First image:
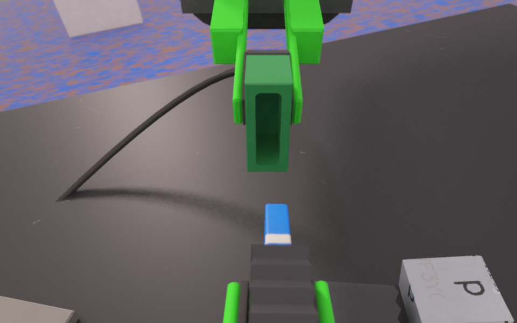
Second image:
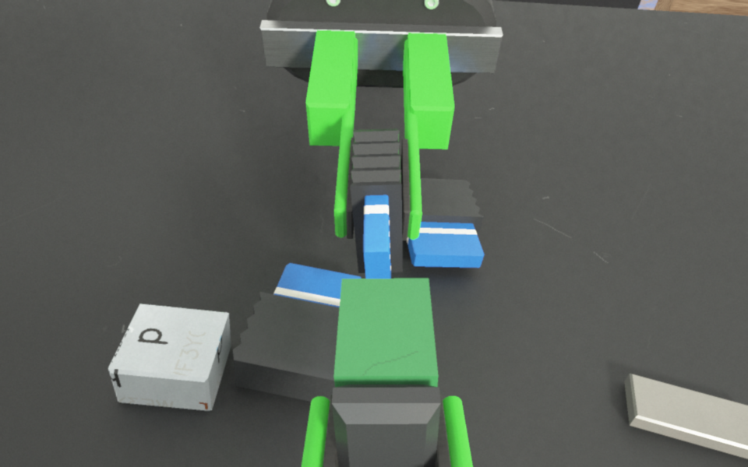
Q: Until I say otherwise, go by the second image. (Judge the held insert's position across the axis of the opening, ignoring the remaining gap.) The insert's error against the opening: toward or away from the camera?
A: Away
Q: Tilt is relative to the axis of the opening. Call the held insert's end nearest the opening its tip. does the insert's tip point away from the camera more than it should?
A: yes
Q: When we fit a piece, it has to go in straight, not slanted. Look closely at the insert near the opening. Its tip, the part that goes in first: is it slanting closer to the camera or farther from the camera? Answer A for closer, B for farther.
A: B
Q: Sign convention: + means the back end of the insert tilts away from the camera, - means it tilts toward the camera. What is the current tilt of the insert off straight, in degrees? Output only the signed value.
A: -7
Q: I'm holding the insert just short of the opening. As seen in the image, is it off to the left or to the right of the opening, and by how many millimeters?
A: To the left, 1.5 mm
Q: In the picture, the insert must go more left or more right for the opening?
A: More right
